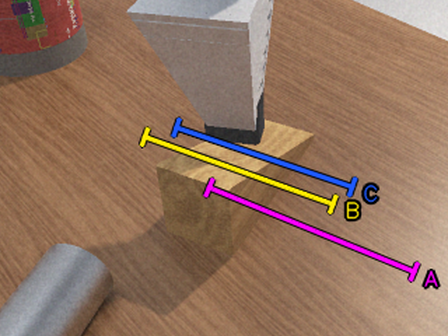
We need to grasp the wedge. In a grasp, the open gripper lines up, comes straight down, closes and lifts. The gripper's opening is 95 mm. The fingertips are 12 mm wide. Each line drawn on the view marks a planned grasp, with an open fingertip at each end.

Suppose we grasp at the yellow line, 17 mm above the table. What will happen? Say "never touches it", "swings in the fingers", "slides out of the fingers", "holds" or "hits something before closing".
holds
